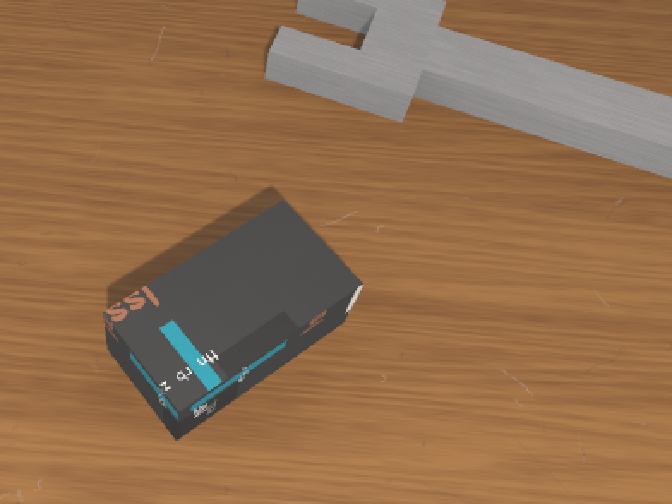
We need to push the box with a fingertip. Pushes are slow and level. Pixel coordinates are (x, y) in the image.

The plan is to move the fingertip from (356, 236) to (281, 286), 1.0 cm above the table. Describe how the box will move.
It slides along with almost no turn.
